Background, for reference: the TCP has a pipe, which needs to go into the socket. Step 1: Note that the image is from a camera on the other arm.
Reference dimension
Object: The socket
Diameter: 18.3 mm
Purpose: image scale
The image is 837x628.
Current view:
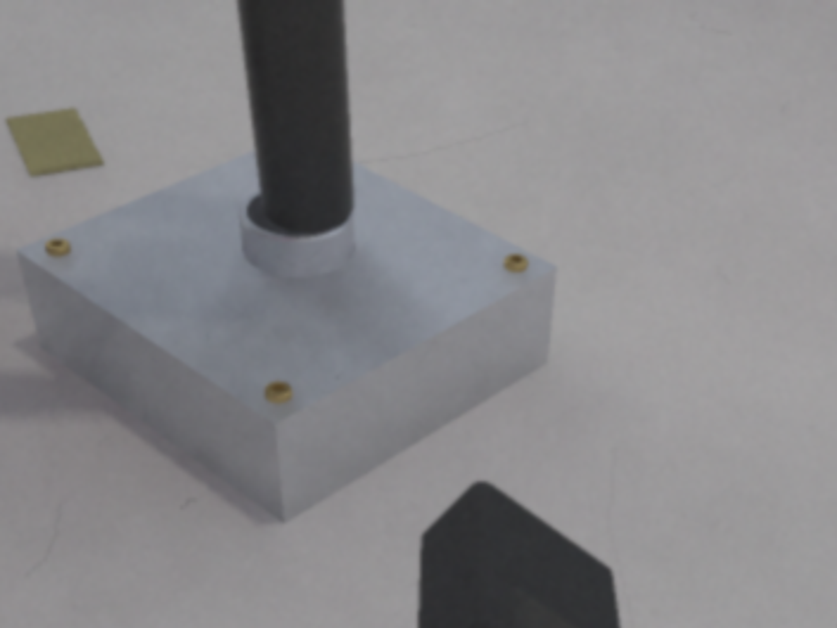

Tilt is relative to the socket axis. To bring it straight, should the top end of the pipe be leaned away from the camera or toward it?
Lean it 7.6 degrees away from the camera.
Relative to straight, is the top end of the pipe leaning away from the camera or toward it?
It leans 7.6 degrees toward the camera.
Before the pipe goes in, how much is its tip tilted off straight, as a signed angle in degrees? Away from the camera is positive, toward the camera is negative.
+7.6°
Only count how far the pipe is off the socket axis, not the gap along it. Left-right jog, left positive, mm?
2.2 mm
